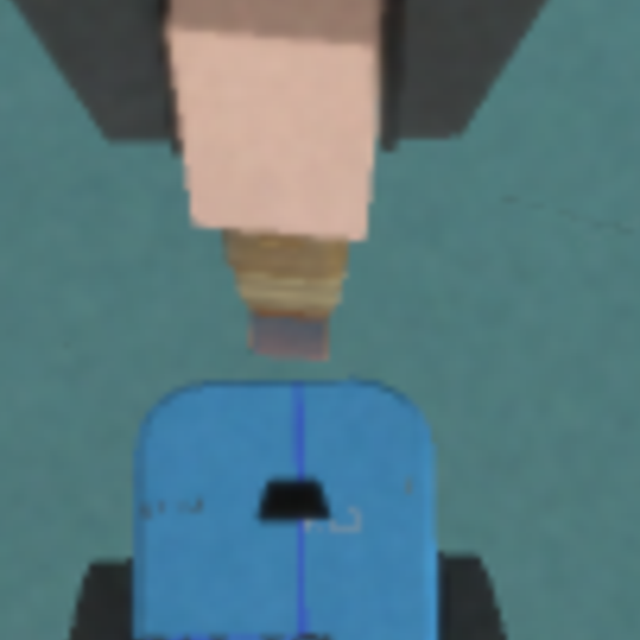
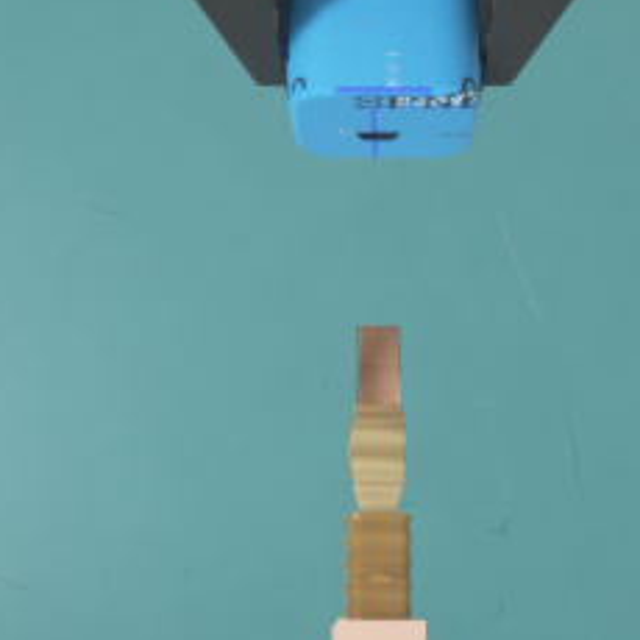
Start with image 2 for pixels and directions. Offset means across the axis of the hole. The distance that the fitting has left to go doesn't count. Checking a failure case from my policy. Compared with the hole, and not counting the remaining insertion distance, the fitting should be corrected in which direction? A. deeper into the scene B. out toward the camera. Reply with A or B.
B

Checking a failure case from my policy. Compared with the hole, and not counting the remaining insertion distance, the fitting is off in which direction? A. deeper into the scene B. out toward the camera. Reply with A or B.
A

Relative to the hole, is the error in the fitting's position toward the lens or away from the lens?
Away from the lens

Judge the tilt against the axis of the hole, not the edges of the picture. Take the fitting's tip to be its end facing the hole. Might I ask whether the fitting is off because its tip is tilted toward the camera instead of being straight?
No
